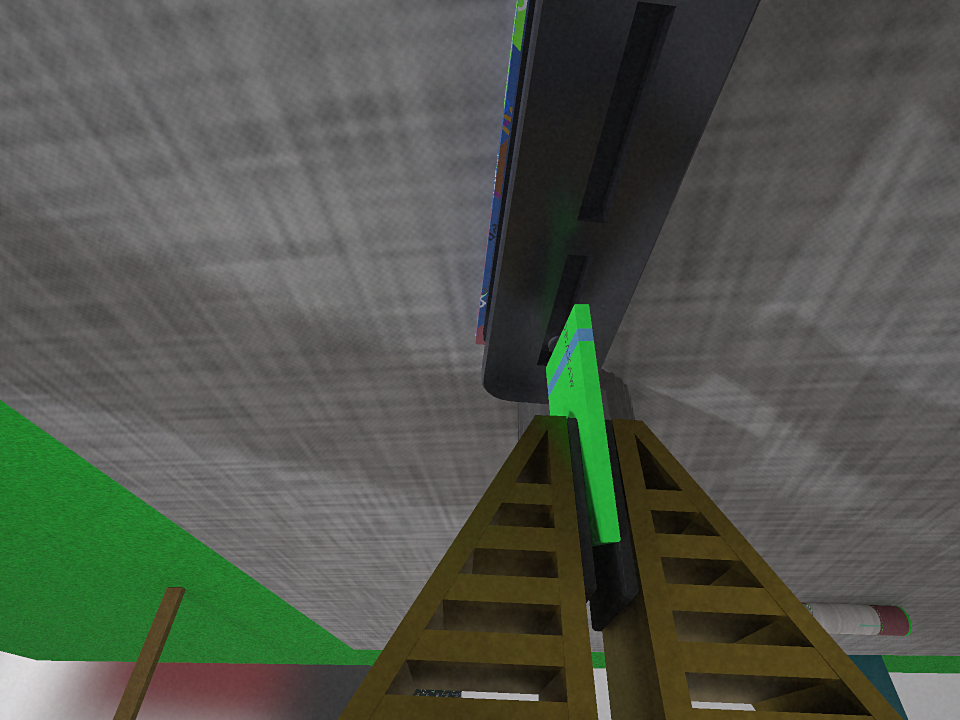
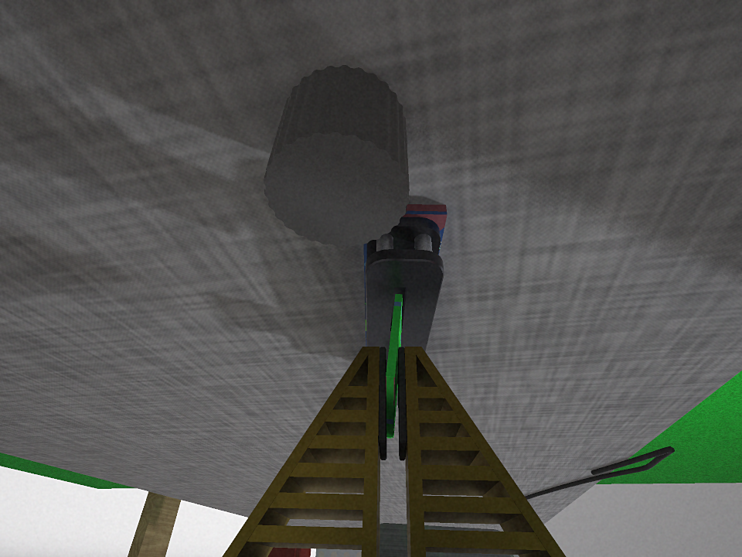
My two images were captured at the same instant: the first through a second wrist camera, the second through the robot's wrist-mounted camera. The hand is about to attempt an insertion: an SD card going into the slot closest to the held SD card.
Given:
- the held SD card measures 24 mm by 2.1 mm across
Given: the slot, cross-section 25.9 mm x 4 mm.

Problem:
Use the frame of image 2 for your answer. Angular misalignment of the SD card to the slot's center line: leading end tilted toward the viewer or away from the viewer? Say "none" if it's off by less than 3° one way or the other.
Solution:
away
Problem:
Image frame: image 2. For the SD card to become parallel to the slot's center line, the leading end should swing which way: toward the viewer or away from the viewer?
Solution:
toward
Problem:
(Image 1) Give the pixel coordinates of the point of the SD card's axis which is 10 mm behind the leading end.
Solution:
(570, 397)
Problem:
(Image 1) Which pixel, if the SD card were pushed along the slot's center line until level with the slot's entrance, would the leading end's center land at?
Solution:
(562, 317)
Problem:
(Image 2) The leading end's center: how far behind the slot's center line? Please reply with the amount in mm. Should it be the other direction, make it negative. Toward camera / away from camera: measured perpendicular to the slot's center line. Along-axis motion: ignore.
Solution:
0
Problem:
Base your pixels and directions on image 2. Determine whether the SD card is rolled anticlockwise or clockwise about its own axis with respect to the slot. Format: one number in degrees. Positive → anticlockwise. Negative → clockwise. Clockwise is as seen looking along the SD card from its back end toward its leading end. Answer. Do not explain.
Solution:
2.6
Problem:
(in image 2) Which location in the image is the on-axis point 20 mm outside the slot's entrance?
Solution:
(399, 368)
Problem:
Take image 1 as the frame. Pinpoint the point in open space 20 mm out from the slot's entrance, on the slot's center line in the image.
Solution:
(572, 414)
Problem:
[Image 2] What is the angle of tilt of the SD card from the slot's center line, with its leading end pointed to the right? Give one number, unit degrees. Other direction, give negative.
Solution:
4.3
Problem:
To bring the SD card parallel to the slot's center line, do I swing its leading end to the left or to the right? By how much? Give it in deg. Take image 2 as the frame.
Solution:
4.3° left
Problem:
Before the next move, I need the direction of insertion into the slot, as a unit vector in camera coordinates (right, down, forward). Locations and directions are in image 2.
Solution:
[0.03, -0.80, 0.60]
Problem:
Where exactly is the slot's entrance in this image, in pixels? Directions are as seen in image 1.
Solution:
(562, 317)
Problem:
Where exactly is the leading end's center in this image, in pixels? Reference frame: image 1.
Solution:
(564, 339)
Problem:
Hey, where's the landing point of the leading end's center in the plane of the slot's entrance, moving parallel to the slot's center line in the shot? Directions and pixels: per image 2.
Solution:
(398, 310)
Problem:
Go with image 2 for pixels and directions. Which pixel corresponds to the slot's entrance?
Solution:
(398, 311)
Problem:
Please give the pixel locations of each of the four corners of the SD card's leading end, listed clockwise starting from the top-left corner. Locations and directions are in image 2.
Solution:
(395, 293), (402, 293), (400, 351), (394, 351)
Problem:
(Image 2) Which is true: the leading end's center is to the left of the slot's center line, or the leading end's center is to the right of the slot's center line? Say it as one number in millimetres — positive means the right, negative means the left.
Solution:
0
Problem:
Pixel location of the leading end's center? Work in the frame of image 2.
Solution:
(398, 324)
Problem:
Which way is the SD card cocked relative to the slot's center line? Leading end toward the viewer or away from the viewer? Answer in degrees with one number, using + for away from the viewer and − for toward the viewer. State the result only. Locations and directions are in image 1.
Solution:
-18.5
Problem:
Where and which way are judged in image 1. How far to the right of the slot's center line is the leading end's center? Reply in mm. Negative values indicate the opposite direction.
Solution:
0
